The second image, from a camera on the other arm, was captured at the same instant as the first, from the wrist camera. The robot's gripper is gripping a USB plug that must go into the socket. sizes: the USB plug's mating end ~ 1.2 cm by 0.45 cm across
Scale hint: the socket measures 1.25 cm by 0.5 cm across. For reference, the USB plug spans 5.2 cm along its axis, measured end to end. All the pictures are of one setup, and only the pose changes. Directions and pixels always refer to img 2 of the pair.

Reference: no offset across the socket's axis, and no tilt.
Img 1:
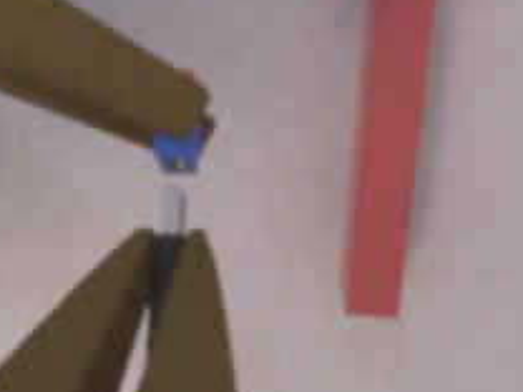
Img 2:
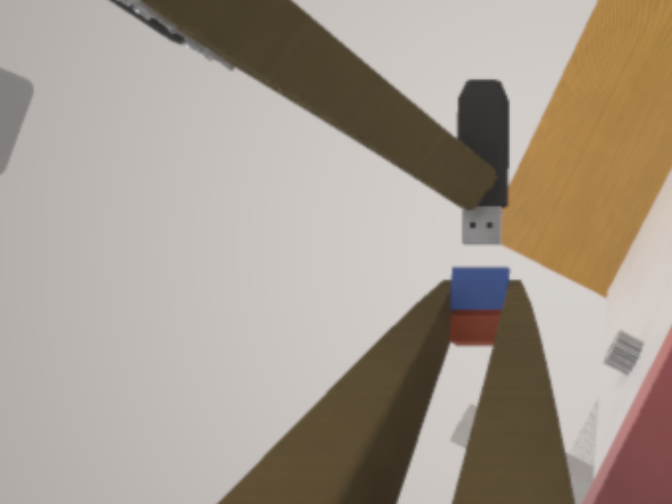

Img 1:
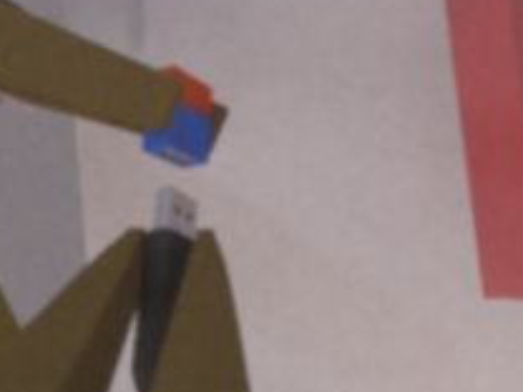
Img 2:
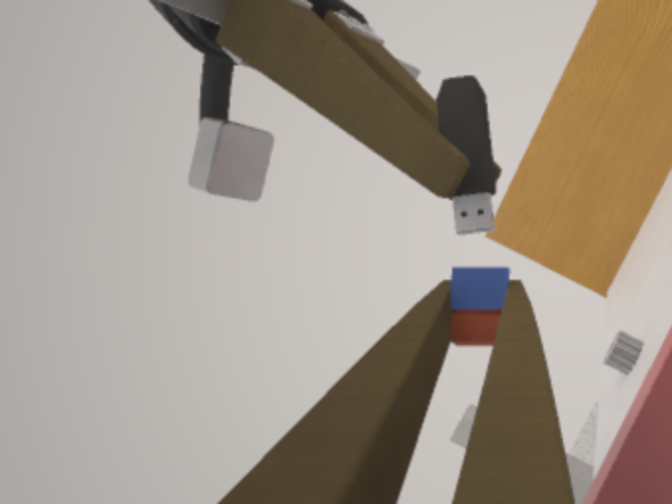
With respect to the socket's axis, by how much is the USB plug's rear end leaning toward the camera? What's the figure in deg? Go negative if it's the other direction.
-5.4

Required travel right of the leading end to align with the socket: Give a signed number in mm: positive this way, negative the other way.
2.0

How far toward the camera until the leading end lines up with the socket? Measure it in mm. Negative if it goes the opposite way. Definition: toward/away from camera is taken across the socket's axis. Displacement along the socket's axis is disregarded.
4.2

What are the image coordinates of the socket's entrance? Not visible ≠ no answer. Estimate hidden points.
(481, 267)

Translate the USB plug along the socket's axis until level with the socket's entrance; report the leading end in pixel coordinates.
(475, 268)

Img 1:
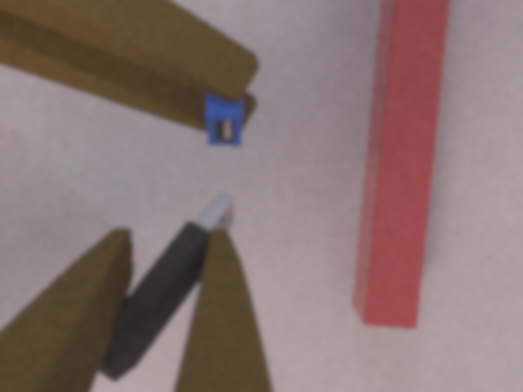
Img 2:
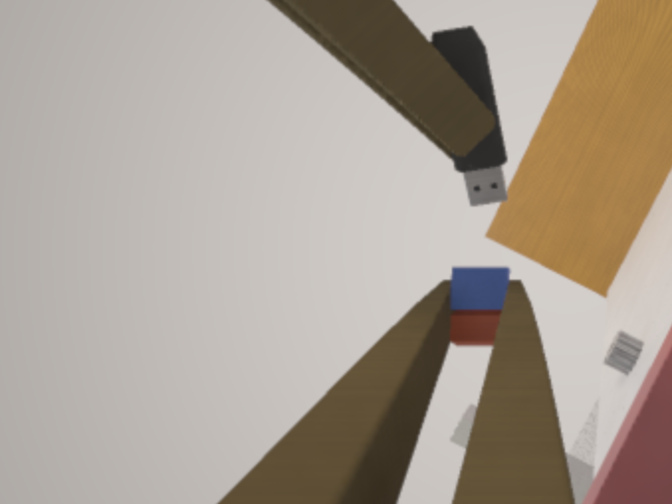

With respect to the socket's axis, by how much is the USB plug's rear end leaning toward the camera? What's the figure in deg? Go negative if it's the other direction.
29.7

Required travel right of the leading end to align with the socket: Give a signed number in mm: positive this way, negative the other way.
-2.2

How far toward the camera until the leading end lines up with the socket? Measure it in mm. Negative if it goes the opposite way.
1.4

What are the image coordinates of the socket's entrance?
(481, 267)

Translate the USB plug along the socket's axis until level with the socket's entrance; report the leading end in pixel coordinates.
(488, 267)
